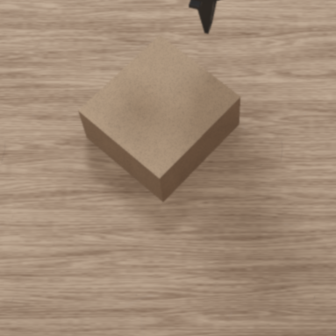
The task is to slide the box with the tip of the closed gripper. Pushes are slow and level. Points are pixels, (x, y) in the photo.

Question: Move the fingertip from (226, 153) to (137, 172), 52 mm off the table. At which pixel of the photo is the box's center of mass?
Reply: (161, 117)

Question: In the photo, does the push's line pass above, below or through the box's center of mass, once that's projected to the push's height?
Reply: Below it

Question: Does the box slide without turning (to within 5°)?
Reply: No
